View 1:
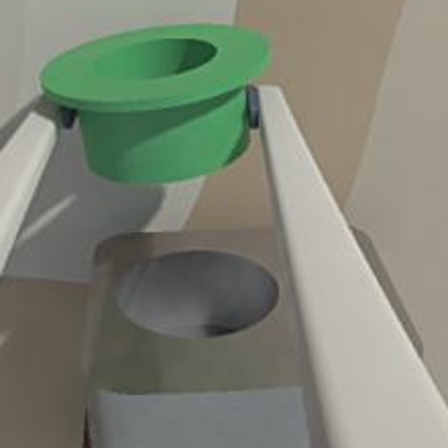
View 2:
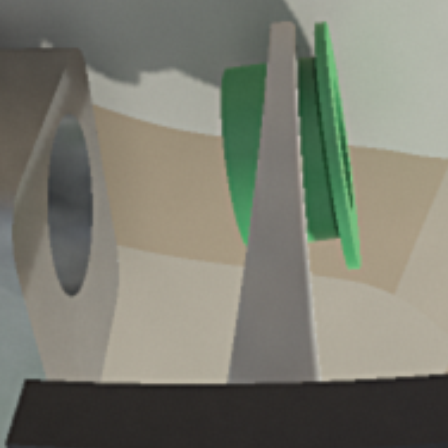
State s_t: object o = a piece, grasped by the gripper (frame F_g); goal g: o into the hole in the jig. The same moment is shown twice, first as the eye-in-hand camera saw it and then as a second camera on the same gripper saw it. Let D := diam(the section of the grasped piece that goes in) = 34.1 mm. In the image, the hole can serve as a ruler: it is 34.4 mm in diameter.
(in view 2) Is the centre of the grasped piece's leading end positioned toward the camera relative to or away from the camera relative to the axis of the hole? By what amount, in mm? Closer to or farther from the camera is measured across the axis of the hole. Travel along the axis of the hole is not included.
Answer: away, 3 mm

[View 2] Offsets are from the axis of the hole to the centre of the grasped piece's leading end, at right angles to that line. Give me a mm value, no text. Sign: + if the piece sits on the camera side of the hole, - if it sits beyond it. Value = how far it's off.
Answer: -3

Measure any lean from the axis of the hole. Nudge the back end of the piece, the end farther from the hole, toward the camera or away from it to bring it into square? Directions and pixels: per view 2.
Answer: Away from it

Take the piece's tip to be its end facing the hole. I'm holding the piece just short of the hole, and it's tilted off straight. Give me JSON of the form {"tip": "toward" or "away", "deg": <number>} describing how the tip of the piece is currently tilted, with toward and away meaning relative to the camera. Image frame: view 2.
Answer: {"tip": "away", "deg": 4}

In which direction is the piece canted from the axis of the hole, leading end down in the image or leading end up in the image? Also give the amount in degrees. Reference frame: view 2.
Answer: down, 5°

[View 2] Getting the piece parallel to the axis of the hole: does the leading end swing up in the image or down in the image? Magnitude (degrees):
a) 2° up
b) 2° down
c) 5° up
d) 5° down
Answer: c
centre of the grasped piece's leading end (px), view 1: (168, 146)
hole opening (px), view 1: (197, 290)
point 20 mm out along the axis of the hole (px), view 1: (195, 209)
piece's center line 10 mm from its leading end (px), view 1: (161, 101)
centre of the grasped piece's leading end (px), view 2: (239, 158)
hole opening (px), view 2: (72, 205)
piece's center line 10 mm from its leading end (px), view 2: (292, 151)
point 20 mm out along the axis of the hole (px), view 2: (178, 205)
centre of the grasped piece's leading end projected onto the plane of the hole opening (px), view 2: (75, 160)
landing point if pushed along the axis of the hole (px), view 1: (172, 273)

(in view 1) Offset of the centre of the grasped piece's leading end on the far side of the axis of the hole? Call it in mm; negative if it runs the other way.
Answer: 7

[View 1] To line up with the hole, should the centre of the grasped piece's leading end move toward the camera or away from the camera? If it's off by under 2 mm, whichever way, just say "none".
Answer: toward
